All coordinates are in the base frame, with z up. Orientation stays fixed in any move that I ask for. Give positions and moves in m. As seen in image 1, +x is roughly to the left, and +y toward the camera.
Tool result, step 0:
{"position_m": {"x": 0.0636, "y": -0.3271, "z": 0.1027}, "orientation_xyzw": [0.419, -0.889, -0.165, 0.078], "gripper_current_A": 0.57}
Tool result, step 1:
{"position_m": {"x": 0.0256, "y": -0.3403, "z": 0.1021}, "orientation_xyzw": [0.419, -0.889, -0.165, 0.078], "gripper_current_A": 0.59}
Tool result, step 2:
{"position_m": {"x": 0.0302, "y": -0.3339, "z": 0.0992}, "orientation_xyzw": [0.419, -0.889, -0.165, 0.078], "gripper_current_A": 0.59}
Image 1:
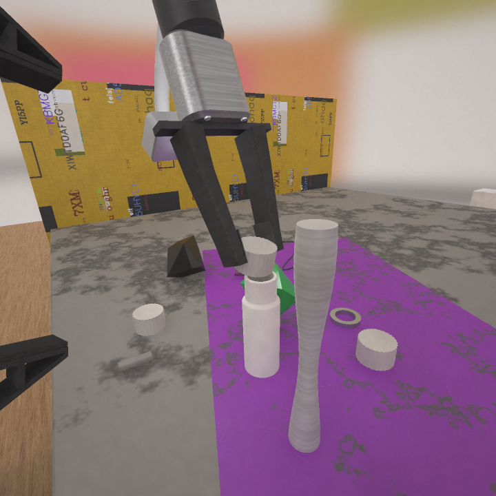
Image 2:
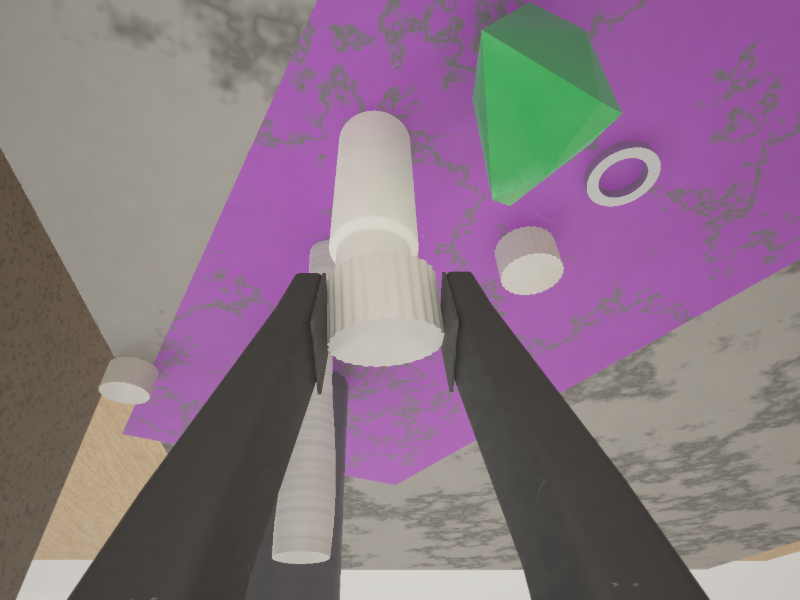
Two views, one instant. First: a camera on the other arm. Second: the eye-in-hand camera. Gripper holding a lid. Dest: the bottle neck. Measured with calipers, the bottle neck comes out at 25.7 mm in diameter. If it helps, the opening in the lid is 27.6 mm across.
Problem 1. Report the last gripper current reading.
0.59 A
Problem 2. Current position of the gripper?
{"x": 0.0302, "y": -0.3339, "z": 0.0992}
